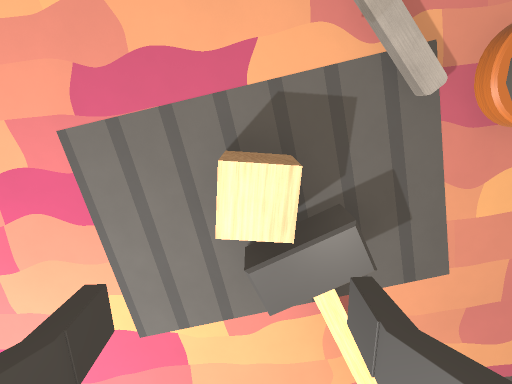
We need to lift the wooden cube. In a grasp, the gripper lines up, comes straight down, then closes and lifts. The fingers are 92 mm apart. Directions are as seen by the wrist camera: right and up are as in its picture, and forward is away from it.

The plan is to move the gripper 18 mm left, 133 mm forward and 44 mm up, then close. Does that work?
No

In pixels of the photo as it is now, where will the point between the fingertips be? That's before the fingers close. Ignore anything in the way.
[223, 191]

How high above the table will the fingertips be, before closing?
23 mm

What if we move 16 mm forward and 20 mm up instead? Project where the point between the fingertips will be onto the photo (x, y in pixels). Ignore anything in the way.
[233, 245]

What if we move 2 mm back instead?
[229, 306]

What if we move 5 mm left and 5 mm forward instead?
[219, 299]
